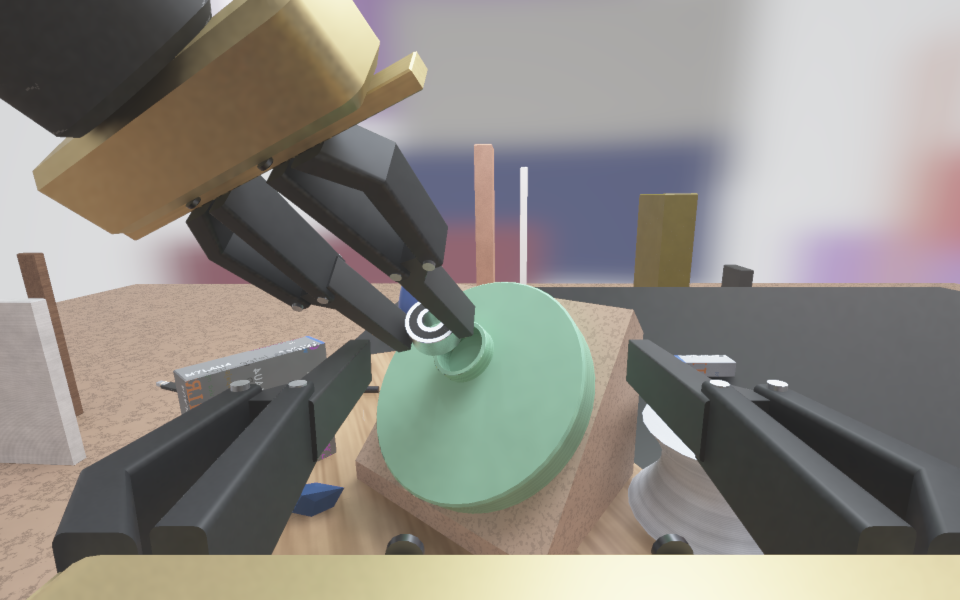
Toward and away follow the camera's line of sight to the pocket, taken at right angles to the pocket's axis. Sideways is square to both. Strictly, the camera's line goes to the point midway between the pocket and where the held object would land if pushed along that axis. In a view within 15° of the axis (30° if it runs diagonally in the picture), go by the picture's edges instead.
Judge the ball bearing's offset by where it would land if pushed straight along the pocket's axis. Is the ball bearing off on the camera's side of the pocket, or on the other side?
the other side

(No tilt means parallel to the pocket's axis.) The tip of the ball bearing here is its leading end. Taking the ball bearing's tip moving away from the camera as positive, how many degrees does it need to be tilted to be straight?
-15°

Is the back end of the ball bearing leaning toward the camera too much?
Yes

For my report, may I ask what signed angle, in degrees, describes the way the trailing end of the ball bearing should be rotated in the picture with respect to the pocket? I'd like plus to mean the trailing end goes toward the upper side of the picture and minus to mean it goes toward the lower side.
-15°

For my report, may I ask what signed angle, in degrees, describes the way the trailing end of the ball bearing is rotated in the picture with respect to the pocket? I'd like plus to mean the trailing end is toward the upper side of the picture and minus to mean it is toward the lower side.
+15°
